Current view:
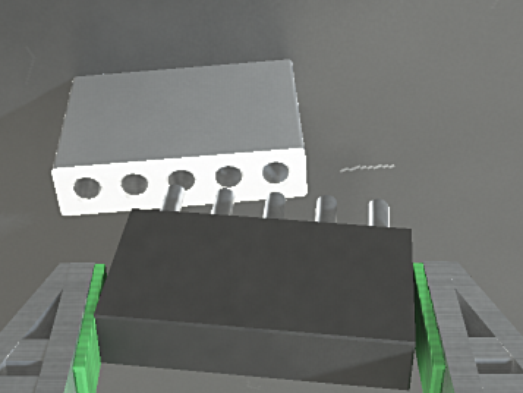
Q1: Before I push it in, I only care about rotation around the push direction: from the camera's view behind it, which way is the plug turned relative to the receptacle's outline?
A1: Clockwise

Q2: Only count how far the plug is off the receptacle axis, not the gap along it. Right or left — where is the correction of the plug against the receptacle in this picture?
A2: Left

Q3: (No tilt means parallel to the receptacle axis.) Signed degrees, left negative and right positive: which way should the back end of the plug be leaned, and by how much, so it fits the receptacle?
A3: +9.2°

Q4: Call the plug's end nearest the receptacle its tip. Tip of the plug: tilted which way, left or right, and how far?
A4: 9.2° to the right

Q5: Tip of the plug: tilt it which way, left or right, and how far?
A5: 9.2° to the left

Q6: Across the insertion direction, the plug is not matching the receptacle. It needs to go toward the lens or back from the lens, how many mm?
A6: Back from the lens, 5 mm.
